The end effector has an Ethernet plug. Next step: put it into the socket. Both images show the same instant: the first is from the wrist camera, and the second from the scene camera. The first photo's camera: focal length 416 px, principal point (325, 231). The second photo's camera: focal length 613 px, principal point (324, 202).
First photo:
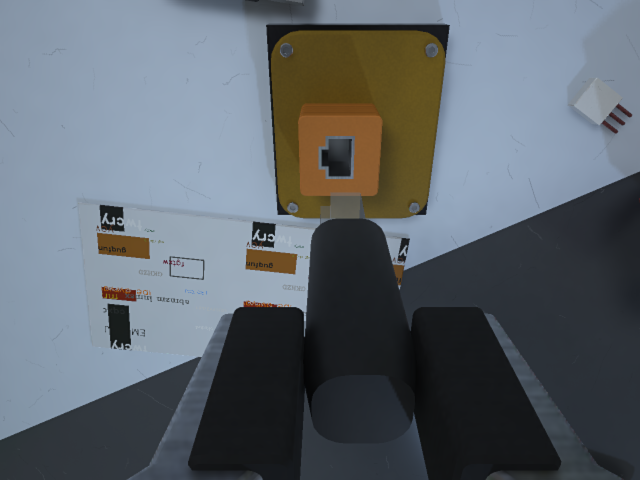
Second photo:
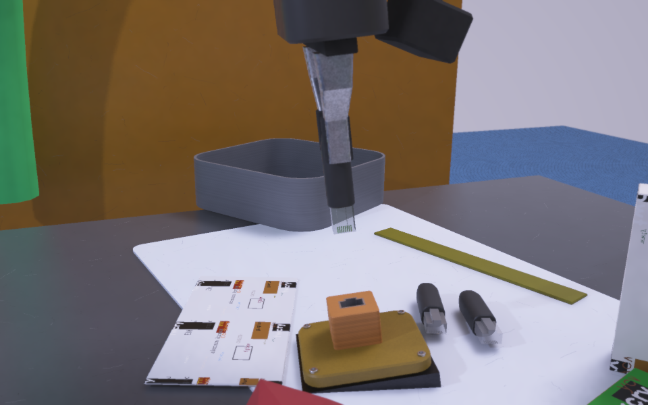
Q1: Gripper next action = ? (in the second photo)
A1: It's lined up and straight, so guide it straight in.
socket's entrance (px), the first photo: (339, 158)
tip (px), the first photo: (344, 215)
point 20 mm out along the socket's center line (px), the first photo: (341, 181)
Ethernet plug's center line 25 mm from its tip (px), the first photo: (350, 278)
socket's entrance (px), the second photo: (351, 303)
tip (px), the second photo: (344, 231)
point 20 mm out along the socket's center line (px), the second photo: (348, 269)
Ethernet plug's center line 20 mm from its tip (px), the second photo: (340, 194)
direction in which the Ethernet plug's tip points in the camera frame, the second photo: [0.11, 0.95, 0.29]
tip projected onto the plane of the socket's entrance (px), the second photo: (351, 303)
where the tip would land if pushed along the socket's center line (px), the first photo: (339, 157)
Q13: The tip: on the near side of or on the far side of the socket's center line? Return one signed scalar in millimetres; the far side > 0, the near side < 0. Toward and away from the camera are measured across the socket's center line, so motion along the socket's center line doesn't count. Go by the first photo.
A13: -0.1
